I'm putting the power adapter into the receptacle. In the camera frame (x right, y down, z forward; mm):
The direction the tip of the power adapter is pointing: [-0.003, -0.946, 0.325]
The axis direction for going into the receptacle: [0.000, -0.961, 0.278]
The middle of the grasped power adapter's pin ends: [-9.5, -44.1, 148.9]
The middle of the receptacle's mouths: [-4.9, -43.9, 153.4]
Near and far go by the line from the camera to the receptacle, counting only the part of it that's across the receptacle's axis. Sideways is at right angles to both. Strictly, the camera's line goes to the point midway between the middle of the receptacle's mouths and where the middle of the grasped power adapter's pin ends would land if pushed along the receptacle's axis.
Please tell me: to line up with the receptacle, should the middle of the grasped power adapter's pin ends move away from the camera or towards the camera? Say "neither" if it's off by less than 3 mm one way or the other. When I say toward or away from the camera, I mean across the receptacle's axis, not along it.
Away

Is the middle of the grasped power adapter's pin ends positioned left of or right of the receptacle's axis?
Left

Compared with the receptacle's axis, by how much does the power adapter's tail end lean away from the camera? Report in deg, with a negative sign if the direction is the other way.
-3
